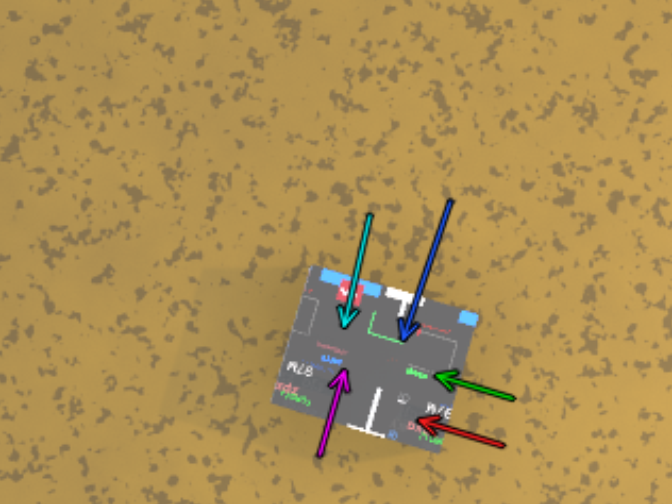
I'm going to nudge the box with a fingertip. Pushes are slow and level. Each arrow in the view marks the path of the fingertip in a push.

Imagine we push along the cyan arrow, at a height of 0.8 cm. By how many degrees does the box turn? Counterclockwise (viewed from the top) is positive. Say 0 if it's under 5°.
21
